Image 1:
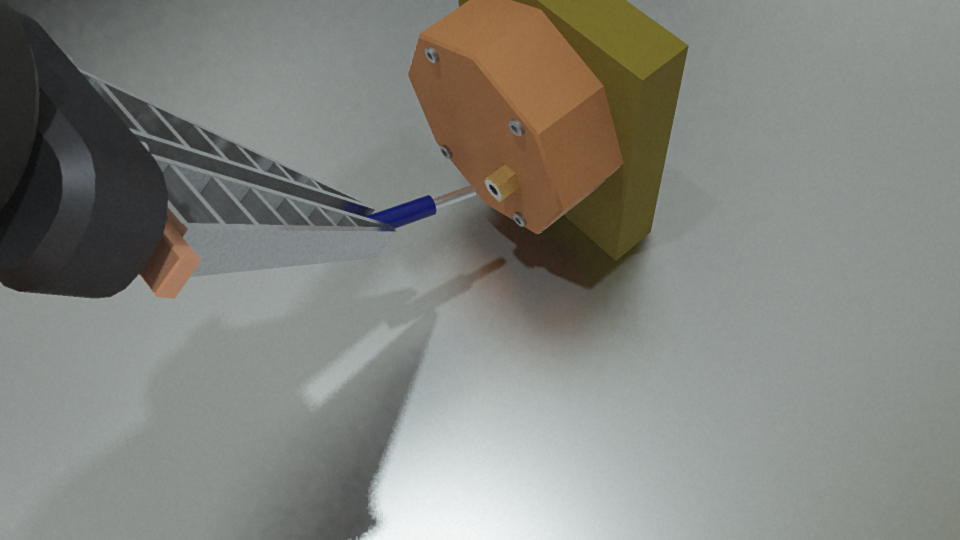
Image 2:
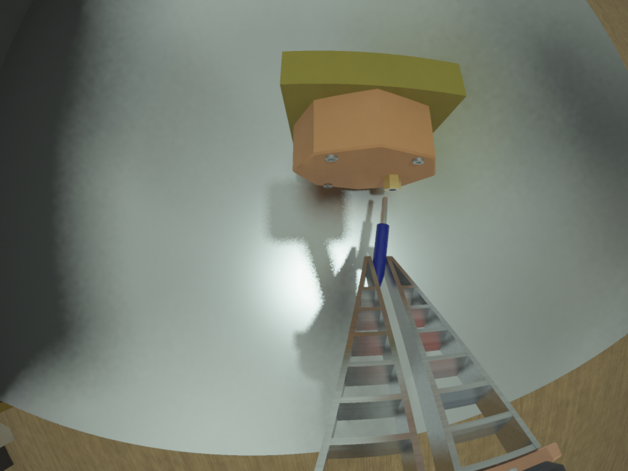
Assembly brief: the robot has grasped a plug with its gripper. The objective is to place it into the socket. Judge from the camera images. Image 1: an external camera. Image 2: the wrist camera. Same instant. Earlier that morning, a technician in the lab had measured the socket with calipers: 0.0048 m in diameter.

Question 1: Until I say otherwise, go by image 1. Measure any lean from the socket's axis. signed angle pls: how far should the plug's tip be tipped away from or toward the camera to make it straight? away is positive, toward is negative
-8°
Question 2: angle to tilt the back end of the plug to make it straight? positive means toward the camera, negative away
-8°
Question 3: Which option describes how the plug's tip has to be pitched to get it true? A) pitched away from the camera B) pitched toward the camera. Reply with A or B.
B
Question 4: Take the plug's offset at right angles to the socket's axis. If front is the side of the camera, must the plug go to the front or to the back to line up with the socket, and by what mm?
To the front, 2.1 mm.
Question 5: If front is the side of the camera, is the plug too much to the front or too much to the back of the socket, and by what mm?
Too much to the back, 2.1 mm.
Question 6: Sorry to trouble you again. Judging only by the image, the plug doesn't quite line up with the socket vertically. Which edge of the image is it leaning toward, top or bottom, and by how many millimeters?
Top, 4.1 mm
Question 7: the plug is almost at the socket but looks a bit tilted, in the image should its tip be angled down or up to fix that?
its tip should be angled up.
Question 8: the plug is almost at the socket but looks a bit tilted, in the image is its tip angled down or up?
its tip is angled down.
